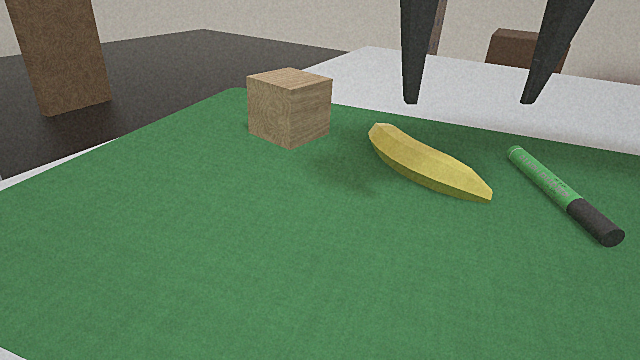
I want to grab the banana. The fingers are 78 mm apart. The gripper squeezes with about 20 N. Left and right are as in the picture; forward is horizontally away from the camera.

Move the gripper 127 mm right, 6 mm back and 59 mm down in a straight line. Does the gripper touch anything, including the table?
No
